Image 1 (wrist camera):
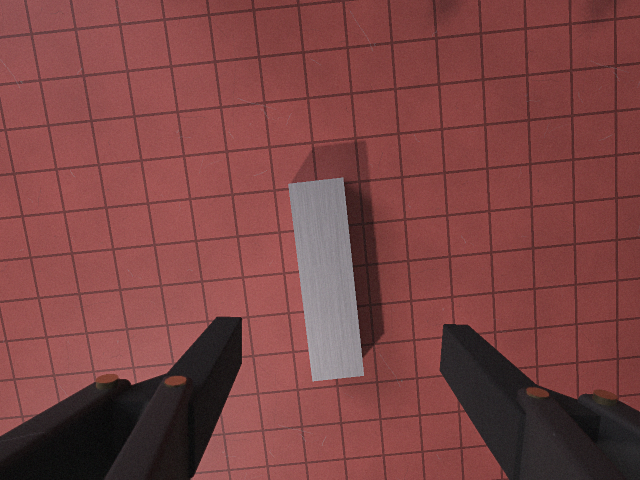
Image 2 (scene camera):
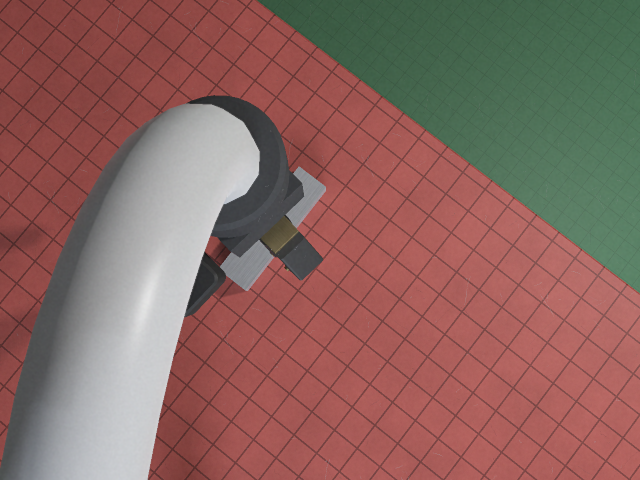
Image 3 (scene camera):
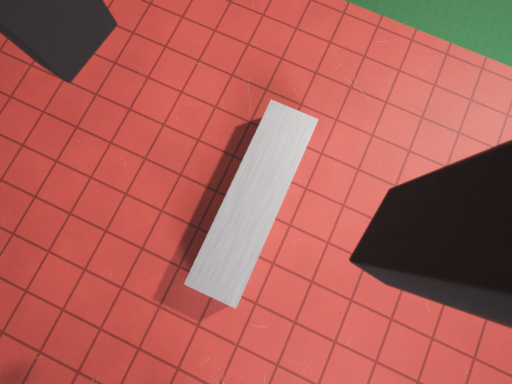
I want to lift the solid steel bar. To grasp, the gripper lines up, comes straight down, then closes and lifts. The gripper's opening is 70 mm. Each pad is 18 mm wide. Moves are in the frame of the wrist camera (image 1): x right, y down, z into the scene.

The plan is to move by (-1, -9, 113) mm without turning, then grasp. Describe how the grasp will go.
The fingers miss it, and close on air.

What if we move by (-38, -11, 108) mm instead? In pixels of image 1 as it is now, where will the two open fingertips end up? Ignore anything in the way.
(211, 281) and (328, 285)

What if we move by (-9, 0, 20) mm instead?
(227, 329) and (403, 335)
